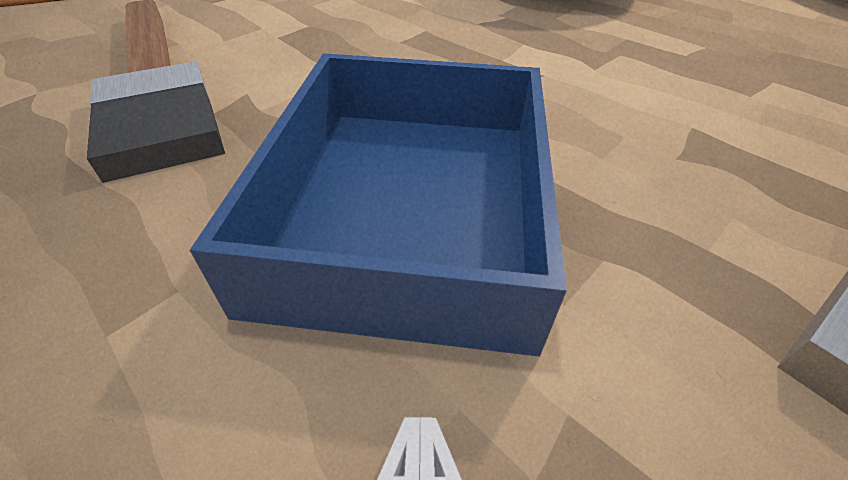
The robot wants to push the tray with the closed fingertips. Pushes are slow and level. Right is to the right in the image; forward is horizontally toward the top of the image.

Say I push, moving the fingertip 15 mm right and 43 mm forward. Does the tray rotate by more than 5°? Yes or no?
Yes

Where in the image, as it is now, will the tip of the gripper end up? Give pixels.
(467, 288)

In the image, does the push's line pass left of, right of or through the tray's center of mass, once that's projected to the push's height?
Right of it

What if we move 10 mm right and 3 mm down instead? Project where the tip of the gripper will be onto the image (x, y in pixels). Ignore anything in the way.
(459, 432)

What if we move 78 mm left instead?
(102, 426)
